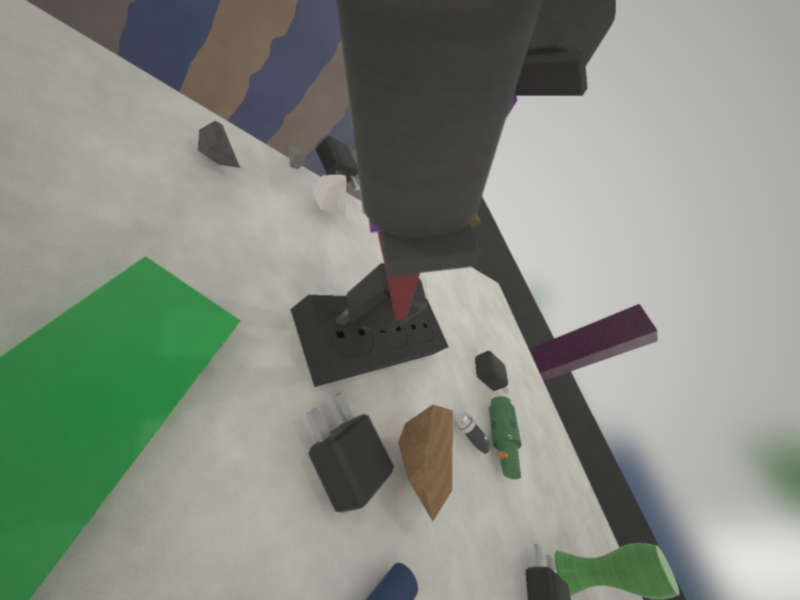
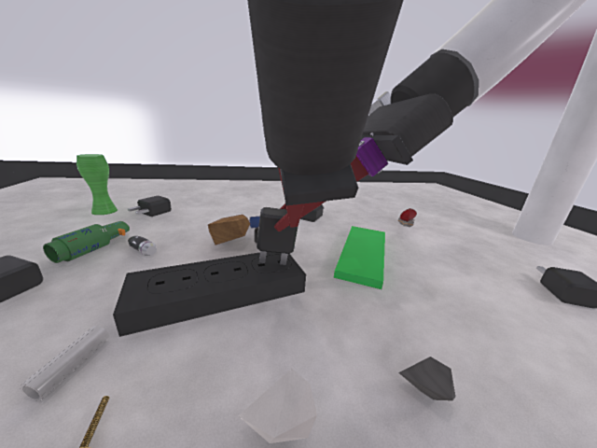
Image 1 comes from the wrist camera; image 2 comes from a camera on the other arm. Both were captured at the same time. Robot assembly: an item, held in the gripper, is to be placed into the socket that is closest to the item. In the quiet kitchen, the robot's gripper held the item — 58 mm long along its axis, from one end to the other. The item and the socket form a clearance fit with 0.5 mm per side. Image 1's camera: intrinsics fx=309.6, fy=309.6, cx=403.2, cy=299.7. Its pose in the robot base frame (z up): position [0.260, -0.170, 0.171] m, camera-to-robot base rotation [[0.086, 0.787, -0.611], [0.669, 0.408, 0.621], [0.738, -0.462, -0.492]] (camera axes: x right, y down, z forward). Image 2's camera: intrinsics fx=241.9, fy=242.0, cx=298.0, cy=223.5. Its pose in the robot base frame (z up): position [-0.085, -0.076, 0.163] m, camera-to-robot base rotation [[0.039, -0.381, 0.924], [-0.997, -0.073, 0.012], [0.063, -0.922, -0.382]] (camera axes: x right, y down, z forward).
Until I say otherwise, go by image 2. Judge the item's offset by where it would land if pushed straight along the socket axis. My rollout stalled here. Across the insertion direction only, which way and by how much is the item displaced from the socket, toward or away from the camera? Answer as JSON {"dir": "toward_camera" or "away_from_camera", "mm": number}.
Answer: {"dir": "toward_camera", "mm": 5.2}
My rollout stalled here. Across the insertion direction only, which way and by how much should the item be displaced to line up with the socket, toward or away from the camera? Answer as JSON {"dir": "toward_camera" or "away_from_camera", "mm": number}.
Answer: {"dir": "away_from_camera", "mm": 5.2}
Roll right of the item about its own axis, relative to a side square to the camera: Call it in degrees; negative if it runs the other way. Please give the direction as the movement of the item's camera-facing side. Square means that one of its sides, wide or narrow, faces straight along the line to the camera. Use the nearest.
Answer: 5
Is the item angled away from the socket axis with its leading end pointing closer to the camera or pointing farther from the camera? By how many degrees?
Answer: closer, 1 deg
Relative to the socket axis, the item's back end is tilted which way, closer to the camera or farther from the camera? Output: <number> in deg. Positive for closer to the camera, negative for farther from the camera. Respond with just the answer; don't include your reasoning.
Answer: -1
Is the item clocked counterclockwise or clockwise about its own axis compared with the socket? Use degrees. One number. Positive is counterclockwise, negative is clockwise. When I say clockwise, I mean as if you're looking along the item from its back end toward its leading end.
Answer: -18
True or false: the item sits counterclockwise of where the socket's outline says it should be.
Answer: False.
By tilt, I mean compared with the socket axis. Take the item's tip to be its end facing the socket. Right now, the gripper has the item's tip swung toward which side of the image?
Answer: Left
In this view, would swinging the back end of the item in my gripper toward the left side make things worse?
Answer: No
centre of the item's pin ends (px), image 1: [352, 324]
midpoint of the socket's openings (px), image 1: [351, 333]
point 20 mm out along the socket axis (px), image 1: [370, 321]
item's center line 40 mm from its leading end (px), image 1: [387, 298]
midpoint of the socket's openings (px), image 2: [271, 263]
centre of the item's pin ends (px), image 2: [272, 263]
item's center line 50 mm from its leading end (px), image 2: [279, 219]
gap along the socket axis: 3.1 mm
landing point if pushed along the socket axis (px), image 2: [272, 265]
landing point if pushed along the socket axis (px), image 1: [349, 326]
